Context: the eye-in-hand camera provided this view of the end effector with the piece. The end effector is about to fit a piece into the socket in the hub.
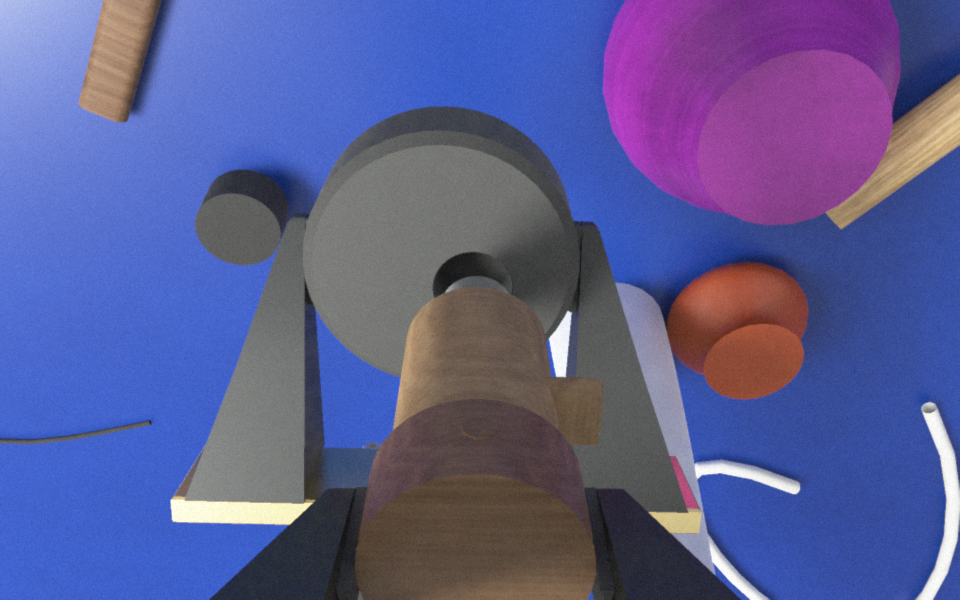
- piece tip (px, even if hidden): [476, 307]
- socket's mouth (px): [472, 288]
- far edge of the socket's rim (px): [472, 323]
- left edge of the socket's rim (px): [433, 288]
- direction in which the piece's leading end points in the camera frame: [0.00, -0.45, 0.89]
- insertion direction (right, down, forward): [0.00, -0.45, 0.90]
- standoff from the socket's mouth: 7.6 mm
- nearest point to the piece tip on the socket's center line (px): [472, 307]
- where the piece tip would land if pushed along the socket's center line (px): [476, 288]
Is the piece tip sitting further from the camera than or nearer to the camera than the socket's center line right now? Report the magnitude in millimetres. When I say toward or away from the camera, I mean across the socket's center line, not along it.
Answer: nearer, 0.1 mm
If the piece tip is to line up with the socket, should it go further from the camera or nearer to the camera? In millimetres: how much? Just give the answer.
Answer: further, 0.1 mm
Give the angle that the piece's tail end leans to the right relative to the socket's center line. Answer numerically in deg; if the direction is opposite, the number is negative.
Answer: 0
